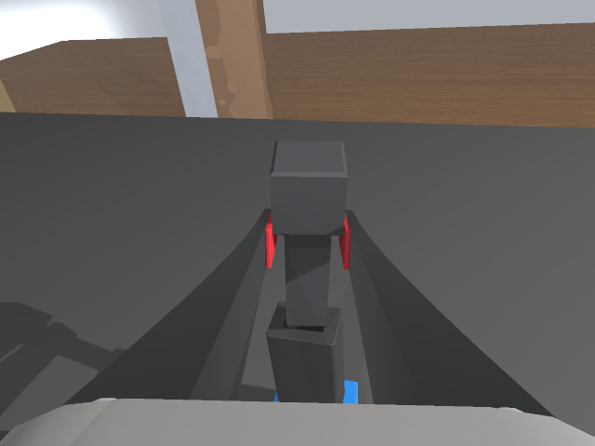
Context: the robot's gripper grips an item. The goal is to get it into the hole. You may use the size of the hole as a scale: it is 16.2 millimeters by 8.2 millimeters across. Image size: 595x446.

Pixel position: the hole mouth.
(304, 321)
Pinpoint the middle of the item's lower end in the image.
(306, 318)
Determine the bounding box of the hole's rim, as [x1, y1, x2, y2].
[283, 311, 325, 331]
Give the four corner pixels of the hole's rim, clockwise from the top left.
(288, 311), (325, 316), (322, 331), (283, 326)
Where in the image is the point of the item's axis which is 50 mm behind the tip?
(308, 216)
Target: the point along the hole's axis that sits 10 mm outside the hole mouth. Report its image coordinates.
(302, 303)
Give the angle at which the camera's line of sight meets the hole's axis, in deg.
43°
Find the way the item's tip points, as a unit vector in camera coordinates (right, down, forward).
[0.00, 0.80, 0.60]
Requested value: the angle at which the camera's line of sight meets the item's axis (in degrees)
41°
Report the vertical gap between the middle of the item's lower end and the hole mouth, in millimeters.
4.4 mm
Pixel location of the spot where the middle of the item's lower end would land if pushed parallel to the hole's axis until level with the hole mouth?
(307, 326)
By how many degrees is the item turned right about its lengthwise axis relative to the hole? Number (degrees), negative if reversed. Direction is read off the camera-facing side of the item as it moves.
12
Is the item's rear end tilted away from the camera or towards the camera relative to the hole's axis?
Towards
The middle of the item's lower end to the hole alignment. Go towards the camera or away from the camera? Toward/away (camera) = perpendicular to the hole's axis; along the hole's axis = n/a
Away
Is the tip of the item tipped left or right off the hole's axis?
Left
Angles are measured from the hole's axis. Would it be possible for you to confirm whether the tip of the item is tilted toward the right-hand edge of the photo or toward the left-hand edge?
It is tilted toward the left-hand edge.
